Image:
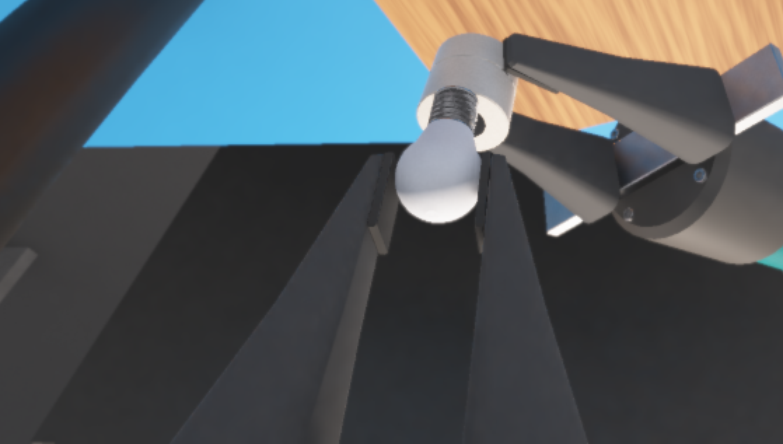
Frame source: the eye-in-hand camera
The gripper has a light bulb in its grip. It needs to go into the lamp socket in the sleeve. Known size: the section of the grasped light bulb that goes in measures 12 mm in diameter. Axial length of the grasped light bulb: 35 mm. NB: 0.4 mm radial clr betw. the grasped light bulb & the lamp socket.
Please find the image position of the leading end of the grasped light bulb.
(456, 100)
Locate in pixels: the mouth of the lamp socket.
(462, 122)
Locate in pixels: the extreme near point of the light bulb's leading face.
(460, 85)
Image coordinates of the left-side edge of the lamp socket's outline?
(439, 116)
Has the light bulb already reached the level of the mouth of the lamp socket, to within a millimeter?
Yes
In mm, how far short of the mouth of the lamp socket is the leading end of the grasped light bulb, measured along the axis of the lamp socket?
1 mm
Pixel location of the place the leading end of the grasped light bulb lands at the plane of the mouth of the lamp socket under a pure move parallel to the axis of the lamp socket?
(457, 98)
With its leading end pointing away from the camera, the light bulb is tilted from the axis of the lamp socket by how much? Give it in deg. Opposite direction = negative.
0
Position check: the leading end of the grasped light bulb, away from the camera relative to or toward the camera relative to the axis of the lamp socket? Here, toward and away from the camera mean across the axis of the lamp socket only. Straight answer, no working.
Toward
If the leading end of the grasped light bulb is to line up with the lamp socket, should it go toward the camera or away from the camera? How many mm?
9 mm away
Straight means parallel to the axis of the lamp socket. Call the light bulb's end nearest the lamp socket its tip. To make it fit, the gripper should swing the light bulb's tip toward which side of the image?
Right
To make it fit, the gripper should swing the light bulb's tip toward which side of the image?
Right
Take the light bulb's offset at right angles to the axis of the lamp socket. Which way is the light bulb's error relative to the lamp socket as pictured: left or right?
Left
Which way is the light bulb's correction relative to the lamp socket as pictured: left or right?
Right
